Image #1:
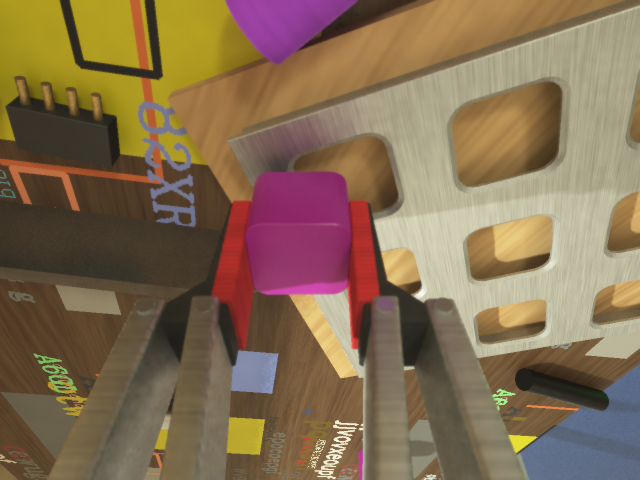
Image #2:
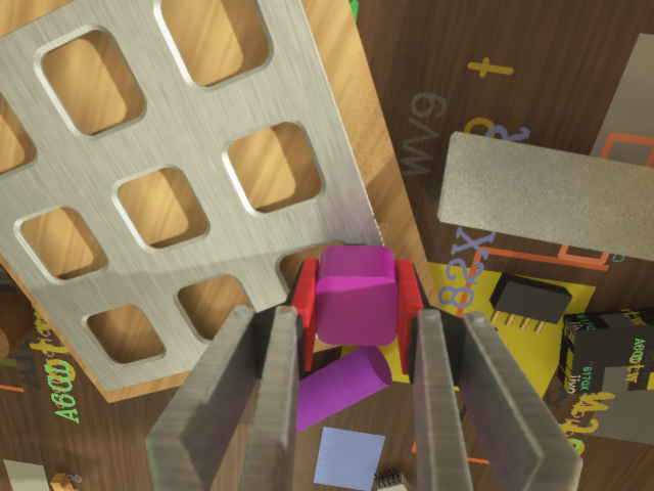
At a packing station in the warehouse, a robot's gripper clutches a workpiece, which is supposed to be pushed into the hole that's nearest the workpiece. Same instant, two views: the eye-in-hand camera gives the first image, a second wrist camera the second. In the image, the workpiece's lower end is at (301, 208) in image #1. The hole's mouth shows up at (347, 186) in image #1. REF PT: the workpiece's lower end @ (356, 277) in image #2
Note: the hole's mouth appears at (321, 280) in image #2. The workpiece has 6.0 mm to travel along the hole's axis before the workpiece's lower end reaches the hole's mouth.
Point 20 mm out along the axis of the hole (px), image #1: (350, 221)
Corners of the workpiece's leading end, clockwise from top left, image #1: (253, 171), (347, 171), (343, 240), (262, 240)
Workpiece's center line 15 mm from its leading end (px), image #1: (300, 235)
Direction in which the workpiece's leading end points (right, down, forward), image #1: [0.00, -0.68, 0.73]
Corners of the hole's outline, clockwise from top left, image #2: (274, 260), (343, 239), (366, 300), (301, 318)
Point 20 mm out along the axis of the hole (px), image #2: (317, 304)
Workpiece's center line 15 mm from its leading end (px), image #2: (356, 295)
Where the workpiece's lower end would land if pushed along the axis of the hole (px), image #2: (357, 271)
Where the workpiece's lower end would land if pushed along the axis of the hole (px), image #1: (302, 198)
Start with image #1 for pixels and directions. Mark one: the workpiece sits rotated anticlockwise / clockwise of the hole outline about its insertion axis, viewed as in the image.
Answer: clockwise
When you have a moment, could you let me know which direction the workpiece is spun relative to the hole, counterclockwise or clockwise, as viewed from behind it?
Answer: Clockwise
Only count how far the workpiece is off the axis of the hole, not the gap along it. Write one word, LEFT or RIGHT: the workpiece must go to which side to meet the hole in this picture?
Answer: RIGHT
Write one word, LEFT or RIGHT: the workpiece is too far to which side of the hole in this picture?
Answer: LEFT
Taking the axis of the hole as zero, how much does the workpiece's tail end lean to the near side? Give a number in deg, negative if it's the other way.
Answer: 0.4
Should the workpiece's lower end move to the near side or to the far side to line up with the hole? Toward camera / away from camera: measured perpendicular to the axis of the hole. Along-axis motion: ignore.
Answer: Near side
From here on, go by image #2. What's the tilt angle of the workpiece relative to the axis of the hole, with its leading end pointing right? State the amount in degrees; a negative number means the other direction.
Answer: 0.0
